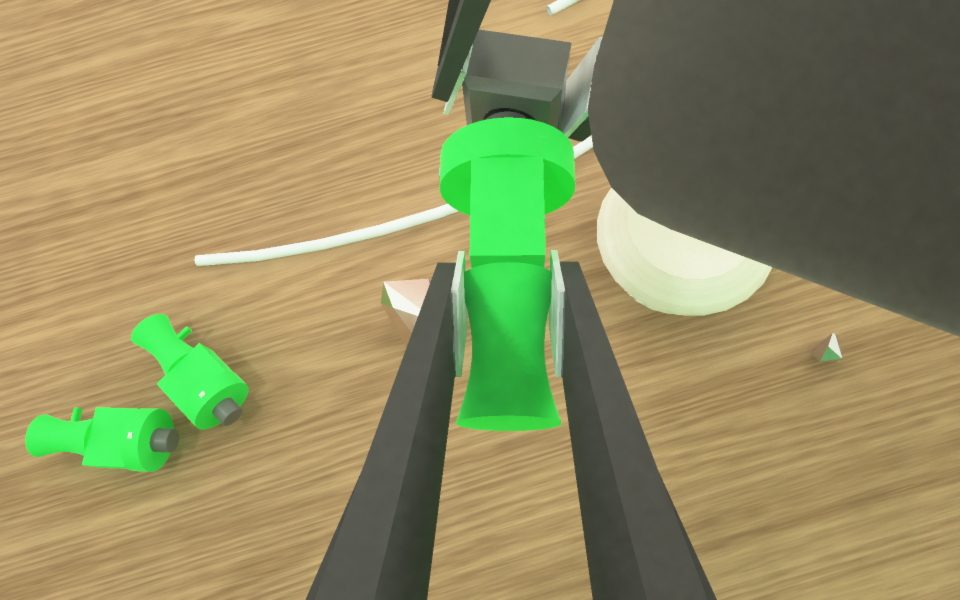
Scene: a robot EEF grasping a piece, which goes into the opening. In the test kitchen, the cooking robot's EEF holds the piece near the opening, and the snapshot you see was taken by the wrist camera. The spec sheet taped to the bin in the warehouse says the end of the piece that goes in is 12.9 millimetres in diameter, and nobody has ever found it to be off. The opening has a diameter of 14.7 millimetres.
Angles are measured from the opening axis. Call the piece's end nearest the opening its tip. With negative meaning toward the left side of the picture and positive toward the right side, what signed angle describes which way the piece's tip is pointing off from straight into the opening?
-11.1°
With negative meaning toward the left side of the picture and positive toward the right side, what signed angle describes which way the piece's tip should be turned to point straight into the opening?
+11.1°
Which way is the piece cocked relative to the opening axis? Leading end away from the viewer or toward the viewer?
away
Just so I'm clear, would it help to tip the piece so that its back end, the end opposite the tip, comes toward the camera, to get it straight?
No
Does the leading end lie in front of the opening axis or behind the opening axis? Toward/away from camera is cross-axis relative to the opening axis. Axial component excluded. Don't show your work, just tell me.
in front
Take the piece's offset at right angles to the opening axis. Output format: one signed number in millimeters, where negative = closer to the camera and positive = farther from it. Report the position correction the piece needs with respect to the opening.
2.4
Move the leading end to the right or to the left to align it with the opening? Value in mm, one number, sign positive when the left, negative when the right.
-1.2
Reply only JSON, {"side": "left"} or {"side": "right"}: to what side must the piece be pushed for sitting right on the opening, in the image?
{"side": "right"}
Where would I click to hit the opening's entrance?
(511, 125)
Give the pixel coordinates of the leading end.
(506, 125)
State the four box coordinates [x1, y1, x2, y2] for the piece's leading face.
[483, 111, 530, 138]
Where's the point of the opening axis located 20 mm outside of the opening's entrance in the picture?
(496, 192)
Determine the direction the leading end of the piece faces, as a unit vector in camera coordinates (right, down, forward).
[0.01, -0.94, 0.33]
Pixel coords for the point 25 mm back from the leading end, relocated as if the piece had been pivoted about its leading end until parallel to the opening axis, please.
(487, 212)
